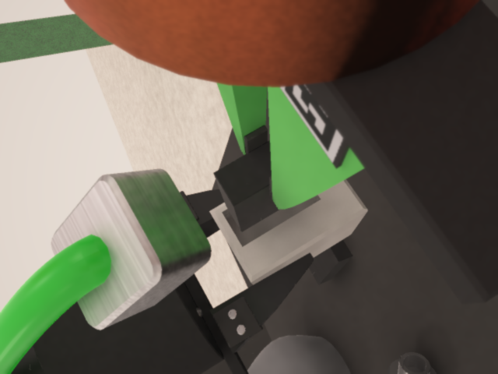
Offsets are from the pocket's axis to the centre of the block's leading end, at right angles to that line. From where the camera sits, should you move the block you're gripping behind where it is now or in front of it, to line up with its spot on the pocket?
In front
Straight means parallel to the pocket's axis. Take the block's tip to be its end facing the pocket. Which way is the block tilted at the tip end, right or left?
Left
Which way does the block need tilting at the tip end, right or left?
Right
